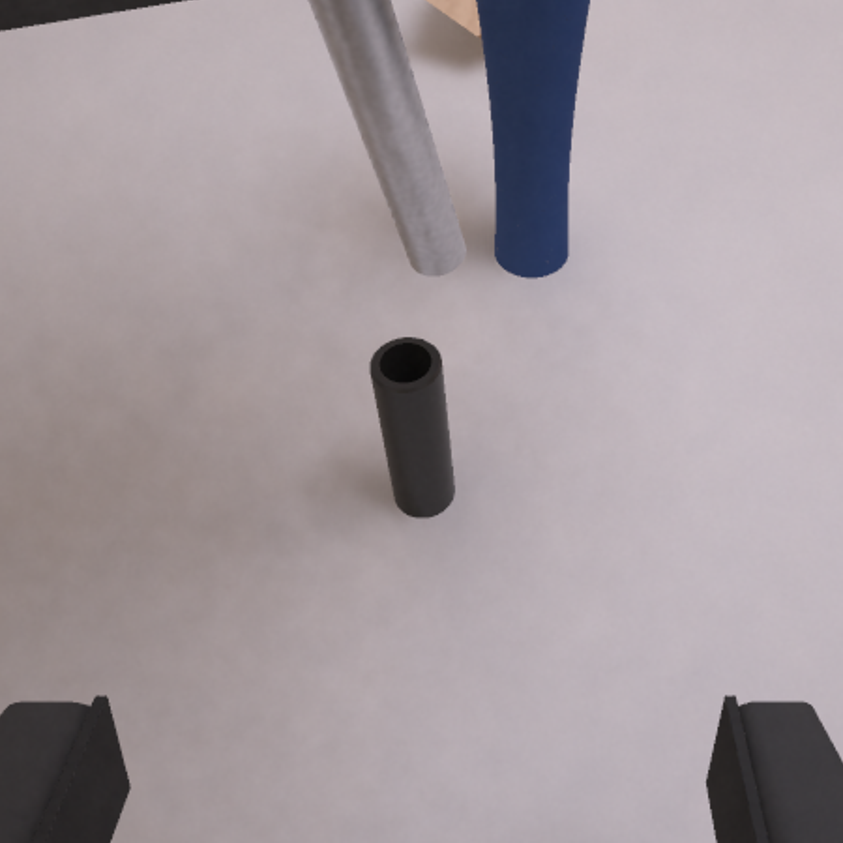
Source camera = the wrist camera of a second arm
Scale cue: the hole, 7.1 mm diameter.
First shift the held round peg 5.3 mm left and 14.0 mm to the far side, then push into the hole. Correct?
No. Tilt the held round peg's top 9° right and 5° to the far side, pivoting on its lower end. Then make that move, and slide it straight in.
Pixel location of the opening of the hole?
(405, 362)
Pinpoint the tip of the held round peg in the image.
(439, 257)
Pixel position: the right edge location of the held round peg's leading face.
(459, 253)
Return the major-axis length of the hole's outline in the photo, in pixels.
52
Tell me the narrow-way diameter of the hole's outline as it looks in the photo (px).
40
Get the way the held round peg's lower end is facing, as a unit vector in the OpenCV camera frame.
[0.09, 0.57, 0.82]
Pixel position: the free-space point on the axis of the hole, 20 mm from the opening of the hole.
(390, 259)
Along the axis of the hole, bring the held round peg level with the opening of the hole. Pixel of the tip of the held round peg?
(456, 441)
